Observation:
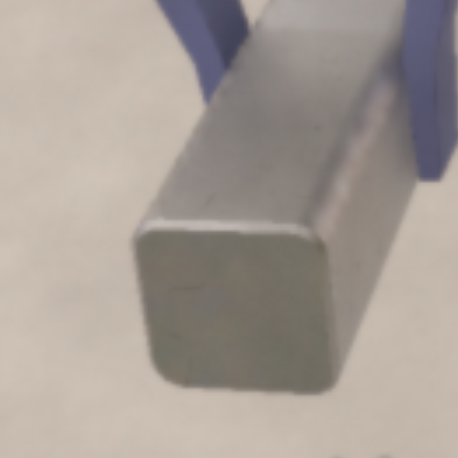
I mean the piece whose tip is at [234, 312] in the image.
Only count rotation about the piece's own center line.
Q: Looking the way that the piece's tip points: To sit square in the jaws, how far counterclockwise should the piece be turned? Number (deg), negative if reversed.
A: -3
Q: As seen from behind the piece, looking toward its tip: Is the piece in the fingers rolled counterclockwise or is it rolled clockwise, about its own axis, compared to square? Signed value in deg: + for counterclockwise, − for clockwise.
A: 3
